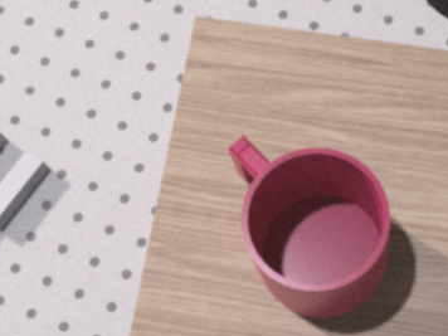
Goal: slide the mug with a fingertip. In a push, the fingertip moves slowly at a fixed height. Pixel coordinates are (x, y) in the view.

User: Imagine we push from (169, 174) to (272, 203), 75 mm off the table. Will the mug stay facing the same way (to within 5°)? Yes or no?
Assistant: Yes
